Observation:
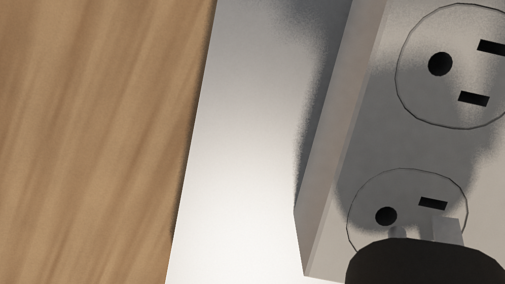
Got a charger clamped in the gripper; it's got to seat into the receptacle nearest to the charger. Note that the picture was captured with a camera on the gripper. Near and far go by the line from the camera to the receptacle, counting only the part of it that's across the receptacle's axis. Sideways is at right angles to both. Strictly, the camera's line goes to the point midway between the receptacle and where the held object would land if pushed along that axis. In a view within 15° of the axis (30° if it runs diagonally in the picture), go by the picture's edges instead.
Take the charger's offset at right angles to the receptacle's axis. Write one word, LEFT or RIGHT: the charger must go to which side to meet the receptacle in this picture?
LEFT
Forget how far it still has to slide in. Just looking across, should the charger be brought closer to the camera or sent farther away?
closer
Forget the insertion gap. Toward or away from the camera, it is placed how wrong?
Too far away from the camera
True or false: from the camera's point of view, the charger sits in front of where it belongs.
False
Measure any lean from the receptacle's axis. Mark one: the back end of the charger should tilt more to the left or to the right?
right
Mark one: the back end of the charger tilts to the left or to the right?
left
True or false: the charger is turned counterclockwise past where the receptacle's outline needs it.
True
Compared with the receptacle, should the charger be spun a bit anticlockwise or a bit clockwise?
clockwise
